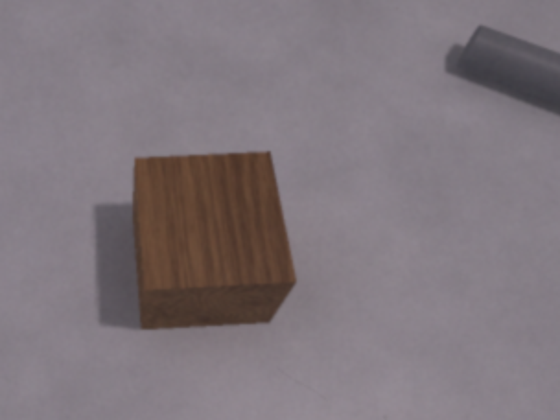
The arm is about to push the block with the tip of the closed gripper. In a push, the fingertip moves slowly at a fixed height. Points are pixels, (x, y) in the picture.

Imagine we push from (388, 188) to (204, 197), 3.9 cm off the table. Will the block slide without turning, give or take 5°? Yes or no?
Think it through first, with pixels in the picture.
In the picture, it goes mostly left.
The center of mass is at (204, 243). Projected to the push's height, it's at (209, 223).
The push's line passes above the center of mass.
Pushing left, above the center of mass, turns it counterclockwise.
Answer: No
